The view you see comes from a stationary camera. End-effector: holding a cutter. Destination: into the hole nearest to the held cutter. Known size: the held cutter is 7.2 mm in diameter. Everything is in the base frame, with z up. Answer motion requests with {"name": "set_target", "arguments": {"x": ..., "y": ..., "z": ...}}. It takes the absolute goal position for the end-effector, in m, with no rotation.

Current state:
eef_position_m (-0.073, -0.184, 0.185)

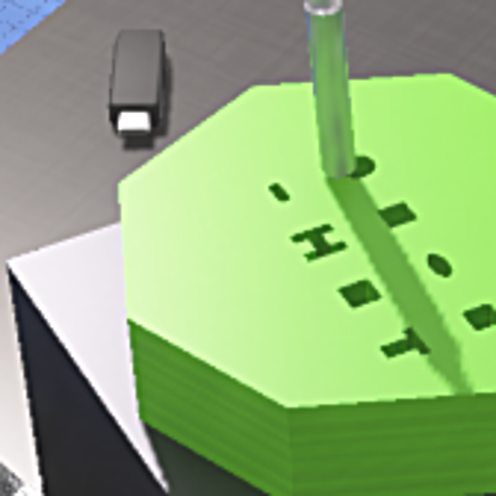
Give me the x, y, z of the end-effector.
(-0.073, -0.184, 0.185)

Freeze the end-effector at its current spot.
{"name": "set_target", "arguments": {"x": -0.073, "y": -0.184, "z": 0.185}}

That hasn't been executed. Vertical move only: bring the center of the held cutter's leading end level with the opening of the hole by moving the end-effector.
{"name": "set_target", "arguments": {"x": -0.073, "y": -0.184, "z": 0.184}}
